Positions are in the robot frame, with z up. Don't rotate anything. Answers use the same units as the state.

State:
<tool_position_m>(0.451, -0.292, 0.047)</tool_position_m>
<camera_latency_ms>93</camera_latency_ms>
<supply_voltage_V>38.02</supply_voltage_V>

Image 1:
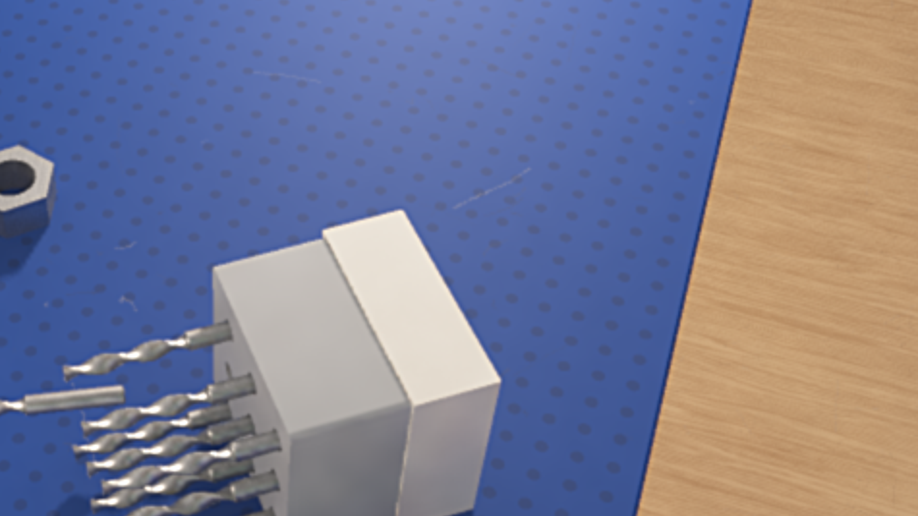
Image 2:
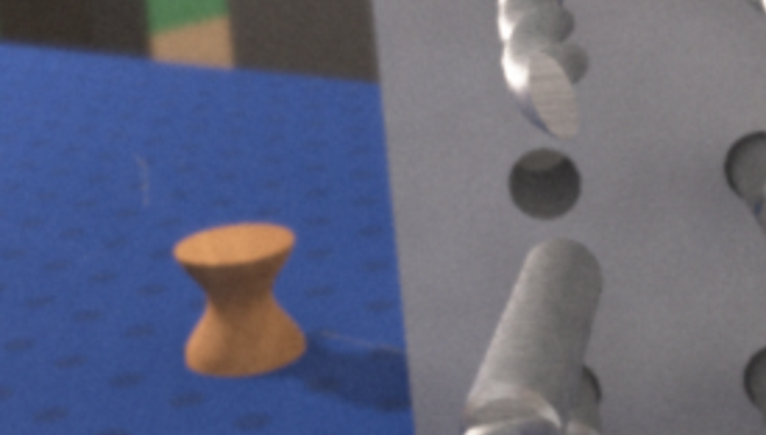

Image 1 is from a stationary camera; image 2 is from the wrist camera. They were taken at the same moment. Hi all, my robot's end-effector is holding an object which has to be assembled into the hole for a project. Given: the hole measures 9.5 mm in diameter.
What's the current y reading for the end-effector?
-0.292 m
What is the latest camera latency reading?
93 ms
